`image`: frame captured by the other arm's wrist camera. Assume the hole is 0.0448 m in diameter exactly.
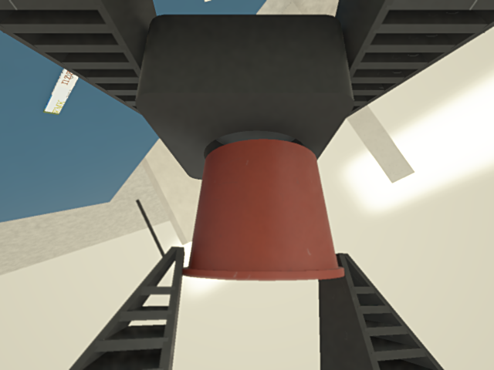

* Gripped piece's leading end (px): (260, 167)
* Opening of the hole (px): (255, 158)
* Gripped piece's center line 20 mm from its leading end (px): (260, 219)
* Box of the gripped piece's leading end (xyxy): [204, 139, 316, 184]
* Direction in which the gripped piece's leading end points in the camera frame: [0.00, -0.95, 0.30]
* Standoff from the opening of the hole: 8.6 mm
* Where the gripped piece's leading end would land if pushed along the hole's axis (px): (259, 146)
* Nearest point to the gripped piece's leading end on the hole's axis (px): (255, 176)
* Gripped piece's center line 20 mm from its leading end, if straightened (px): (260, 219)

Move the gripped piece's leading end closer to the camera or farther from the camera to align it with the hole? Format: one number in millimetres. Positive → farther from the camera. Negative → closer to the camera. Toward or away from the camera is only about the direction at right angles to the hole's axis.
10.7

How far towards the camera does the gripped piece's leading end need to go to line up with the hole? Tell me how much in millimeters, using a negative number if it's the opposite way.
-10.7
